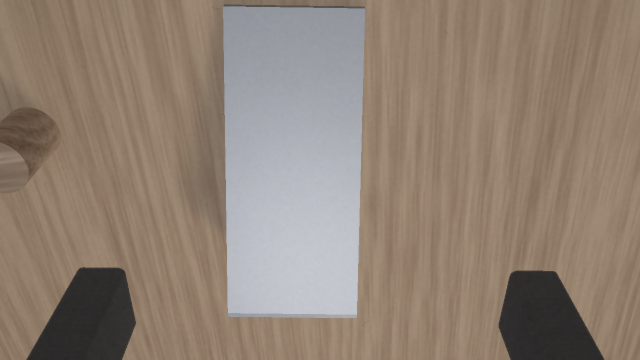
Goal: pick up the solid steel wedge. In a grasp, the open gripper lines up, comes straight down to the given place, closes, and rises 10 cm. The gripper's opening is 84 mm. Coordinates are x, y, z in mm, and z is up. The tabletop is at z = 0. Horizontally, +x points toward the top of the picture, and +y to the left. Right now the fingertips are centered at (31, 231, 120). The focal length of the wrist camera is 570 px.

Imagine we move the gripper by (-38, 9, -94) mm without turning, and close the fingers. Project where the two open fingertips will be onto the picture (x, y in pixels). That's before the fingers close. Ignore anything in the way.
(193, 210) and (402, 212)

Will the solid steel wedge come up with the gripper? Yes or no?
Yes
